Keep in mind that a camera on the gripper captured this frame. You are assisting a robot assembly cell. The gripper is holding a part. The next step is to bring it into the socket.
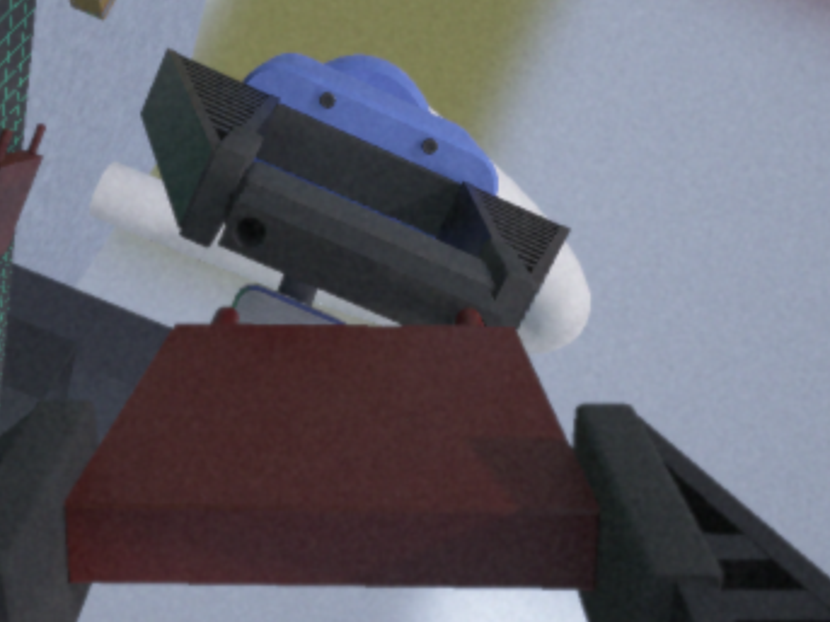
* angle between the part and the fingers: 7 deg
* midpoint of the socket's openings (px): (360, 281)
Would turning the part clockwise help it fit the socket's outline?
Yes.
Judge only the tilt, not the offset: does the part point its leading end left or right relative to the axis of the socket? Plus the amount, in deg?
1 deg right
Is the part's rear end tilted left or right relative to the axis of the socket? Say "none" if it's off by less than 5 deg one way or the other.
none
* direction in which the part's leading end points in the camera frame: [0.01, -0.16, 0.99]
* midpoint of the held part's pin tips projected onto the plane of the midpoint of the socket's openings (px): (347, 317)
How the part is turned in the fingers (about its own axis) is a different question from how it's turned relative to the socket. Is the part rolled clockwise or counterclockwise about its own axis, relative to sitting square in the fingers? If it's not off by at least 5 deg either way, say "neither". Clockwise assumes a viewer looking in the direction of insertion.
neither
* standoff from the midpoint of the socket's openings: 0.4 mm
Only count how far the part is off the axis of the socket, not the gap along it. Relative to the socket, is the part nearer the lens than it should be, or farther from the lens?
Farther
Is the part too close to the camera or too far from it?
Too far
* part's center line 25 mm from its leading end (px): (343, 374)
